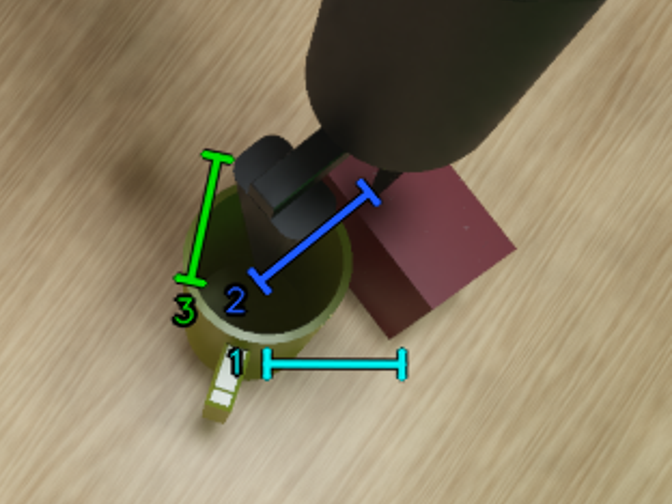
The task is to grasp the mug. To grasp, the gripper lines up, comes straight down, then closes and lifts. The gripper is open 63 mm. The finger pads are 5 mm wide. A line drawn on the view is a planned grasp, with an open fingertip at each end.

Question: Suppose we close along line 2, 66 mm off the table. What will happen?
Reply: It's held firmly, and lifts cleanly.
